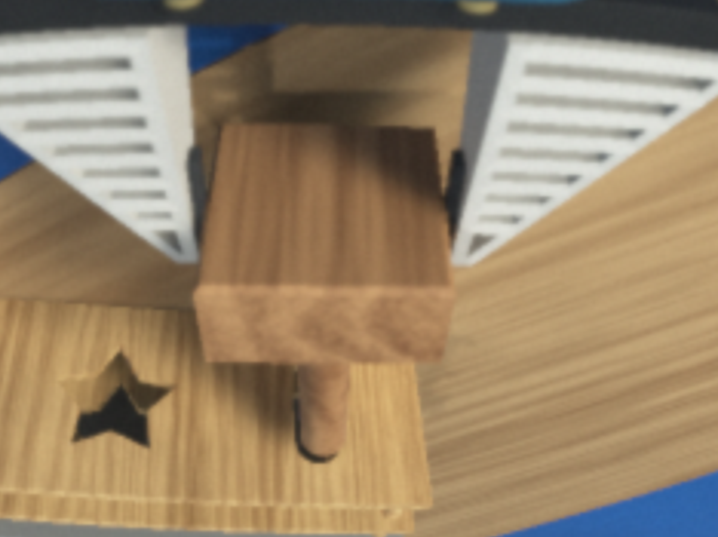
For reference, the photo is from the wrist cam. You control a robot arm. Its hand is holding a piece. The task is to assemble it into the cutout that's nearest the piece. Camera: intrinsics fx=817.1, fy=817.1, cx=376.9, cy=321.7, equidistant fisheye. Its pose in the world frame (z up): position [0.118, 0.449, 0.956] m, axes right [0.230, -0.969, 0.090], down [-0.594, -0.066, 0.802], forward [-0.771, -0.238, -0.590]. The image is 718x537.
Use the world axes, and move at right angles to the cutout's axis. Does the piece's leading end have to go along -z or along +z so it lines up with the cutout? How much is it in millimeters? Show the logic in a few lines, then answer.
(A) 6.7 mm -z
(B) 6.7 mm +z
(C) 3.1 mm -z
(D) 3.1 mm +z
Move right ≈ -1.2 mm, along [0.00, -0.95, 0.32]
Move to the far side ≈ 2.9 mm, along [0.00, -0.32, -0.95]
z: -1.2 × 0.32 + 2.9 × -0.95 = -3.1 mm
Final answer: C
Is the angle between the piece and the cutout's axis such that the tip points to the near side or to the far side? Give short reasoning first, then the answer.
If it were straight, the piece would be seen about 33° from end-on
It's seen about 31° from end-on
Its back end leans 33 - 31 = 2° to the near side, so its tip points to the far side
Final answer: far side
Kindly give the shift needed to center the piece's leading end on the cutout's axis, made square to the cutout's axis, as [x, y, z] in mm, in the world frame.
[0.0, 0.2, -3.1]
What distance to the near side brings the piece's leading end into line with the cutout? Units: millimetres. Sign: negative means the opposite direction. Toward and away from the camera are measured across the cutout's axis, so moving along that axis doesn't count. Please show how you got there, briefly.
Tip at (323, 402), cutout at (315, 409)
Gap along the axis ≈ 8.7 mm
Pushed straight in, it lands at (317, 421)
Its miss has a component of 10.4 px to the near side
Scale that way ≈ 3.6 px/mm
Offset = 10.4 / 3.6 = 2.9 mm
Final answer: -2.9
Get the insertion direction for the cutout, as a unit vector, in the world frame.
[-1.00, 0.00, 0.00]
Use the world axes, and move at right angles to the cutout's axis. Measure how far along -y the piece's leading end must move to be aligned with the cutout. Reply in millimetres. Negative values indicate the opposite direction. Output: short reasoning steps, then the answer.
Move right ≈ -1.2 mm, along [0.00, -0.95, 0.32]
Move to the far side ≈ 2.9 mm, along [0.00, -0.32, -0.95]
y: -1.2 × -0.95 + 2.9 × -0.32 = 0.2 mm
Final answer: -0.2
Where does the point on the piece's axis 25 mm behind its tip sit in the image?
(324, 337)
